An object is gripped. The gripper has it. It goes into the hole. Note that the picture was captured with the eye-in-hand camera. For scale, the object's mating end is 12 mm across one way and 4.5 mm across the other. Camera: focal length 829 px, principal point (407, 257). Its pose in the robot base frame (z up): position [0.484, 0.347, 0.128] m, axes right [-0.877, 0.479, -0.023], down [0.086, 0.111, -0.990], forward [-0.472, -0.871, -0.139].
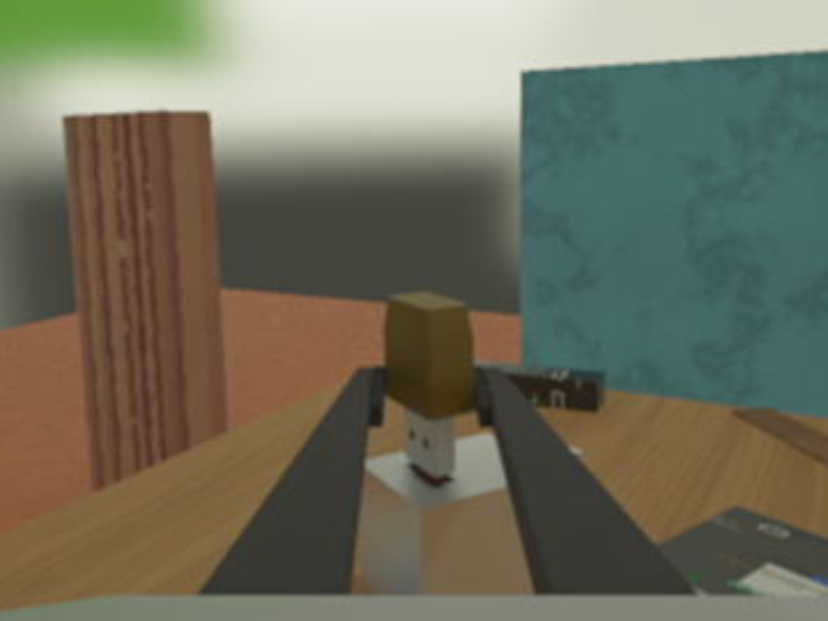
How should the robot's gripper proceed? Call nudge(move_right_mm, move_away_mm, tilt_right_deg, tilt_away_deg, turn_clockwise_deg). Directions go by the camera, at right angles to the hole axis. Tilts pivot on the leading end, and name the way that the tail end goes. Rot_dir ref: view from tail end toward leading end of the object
nudge(0.1, -0.1, 0, 0, 0)
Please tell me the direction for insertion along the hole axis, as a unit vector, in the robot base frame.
[0.00, 0.00, -1.00]
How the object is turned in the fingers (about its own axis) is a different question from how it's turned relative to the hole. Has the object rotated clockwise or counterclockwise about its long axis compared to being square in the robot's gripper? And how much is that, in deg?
counterclockwise, 29°
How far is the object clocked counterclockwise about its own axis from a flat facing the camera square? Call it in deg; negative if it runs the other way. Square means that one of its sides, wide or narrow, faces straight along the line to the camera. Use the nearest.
30
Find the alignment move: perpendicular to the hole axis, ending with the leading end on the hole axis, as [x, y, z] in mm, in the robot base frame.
[0.0, 0.1, 0.0]
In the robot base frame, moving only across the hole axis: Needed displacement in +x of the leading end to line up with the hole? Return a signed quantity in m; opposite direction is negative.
0.0000
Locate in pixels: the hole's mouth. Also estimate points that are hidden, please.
(430, 472)
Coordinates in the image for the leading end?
(429, 465)
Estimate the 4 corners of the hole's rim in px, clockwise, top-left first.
(404, 464), (425, 459), (457, 481), (435, 486)
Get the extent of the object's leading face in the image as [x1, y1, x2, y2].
[404, 452, 456, 478]
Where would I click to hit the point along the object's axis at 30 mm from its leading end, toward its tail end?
(426, 312)
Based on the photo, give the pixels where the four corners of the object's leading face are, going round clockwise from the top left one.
(404, 457), (424, 452), (456, 473), (435, 478)
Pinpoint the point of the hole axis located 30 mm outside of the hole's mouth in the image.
(427, 320)
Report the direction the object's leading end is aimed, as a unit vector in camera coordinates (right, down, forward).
[0.02, 0.99, 0.14]
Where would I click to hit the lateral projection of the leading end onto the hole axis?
(429, 465)
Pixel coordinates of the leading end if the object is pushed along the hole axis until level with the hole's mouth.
(429, 472)
